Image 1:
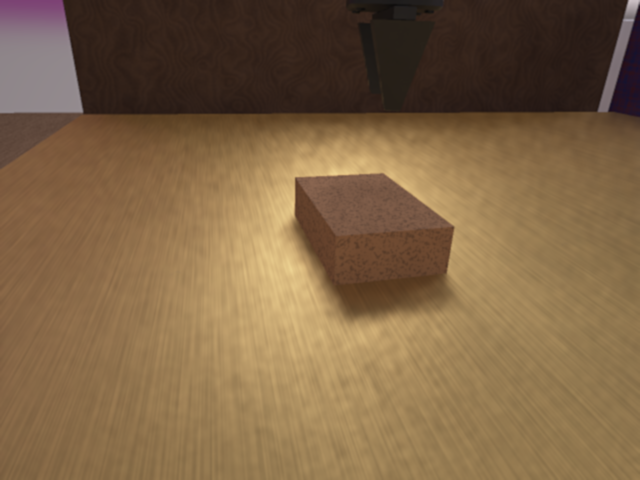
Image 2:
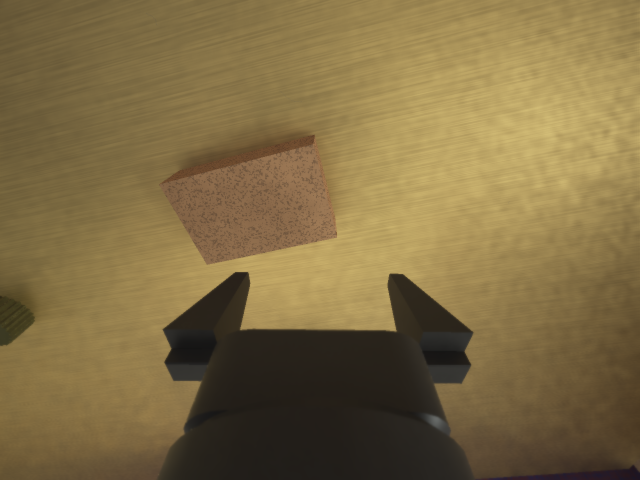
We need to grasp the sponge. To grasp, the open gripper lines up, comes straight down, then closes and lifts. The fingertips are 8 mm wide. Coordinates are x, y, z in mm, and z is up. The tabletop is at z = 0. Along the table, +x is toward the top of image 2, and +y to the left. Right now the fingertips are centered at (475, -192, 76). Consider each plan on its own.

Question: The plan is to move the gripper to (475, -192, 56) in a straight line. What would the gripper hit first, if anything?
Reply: Nothing

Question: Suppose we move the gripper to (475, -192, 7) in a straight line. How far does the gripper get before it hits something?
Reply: About 49 mm

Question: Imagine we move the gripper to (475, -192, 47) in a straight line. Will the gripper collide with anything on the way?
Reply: No

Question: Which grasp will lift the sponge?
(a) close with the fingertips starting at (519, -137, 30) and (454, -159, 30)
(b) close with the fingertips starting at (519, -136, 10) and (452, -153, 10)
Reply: (b)

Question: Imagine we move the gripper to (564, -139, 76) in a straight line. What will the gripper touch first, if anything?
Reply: Nothing

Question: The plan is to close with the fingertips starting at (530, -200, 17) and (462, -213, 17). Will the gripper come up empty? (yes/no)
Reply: yes

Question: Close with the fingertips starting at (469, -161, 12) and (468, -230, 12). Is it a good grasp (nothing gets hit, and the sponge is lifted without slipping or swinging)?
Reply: No

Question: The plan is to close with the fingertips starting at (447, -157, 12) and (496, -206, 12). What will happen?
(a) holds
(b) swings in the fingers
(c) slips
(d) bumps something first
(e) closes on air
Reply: c

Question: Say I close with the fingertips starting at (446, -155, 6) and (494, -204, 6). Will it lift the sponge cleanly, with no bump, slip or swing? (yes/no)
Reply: no

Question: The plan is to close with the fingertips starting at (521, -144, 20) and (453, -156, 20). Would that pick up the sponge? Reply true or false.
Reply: true

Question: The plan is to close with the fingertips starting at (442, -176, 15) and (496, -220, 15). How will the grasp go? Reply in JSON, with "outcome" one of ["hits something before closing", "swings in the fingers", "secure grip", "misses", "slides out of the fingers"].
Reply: {"outcome": "slides out of the fingers"}

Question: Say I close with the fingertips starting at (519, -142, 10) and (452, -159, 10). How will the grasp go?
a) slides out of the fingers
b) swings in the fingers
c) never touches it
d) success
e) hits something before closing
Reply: d

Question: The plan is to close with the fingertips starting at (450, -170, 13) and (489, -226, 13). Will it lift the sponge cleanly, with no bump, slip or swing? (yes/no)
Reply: no

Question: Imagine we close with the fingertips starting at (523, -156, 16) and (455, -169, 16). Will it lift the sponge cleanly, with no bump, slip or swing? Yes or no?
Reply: Yes

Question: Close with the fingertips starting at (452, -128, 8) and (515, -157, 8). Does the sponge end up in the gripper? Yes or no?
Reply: No
